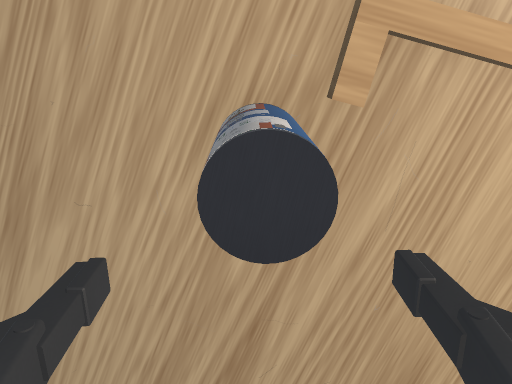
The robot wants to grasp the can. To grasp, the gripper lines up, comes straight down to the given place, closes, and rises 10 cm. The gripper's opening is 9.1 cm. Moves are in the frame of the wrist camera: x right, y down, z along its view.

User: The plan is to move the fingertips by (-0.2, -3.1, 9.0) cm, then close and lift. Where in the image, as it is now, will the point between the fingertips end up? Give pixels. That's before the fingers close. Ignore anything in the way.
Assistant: (250, 180)

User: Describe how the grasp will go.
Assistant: It's held firmly, and lifts cleanly.
